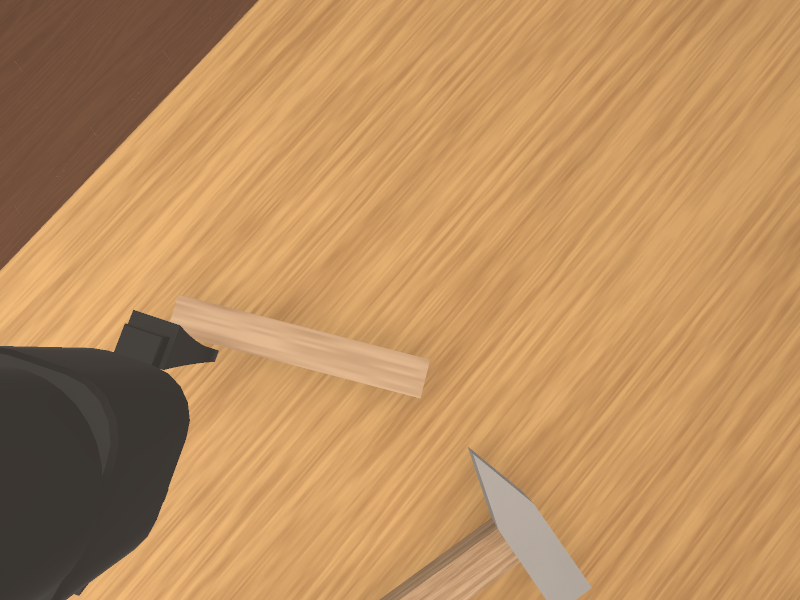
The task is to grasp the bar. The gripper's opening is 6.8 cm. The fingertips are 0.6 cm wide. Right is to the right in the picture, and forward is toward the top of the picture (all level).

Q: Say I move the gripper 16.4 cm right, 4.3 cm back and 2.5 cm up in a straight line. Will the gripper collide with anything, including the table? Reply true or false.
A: false
